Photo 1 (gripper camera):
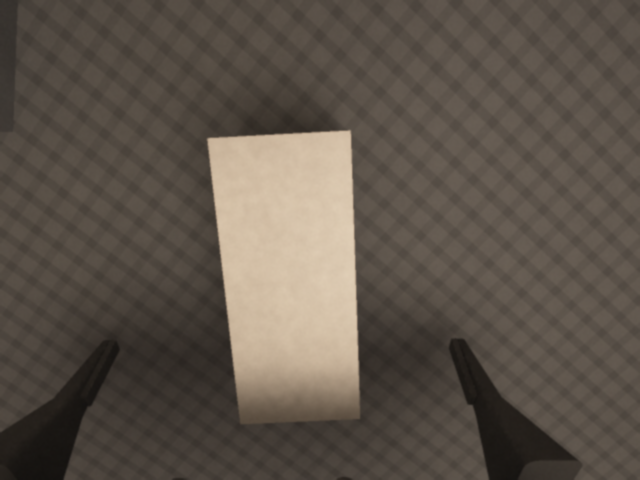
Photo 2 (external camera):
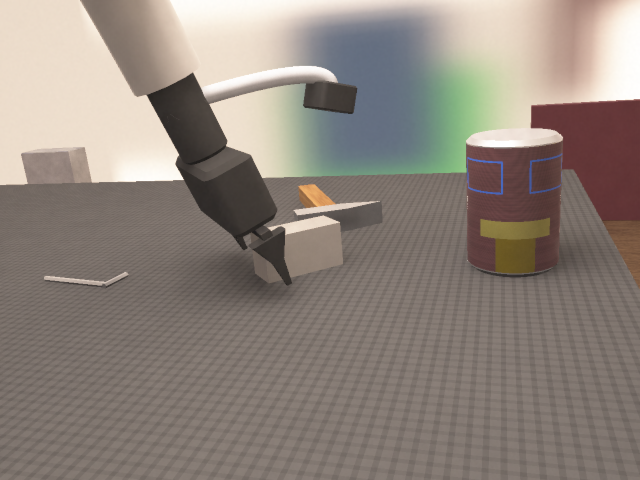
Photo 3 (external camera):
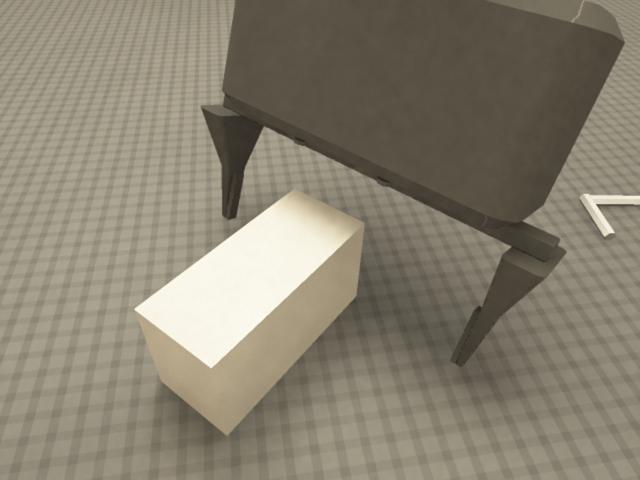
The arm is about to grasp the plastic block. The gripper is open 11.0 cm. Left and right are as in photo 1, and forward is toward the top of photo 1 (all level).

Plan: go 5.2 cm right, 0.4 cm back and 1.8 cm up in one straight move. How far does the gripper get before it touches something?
About 5.0 cm
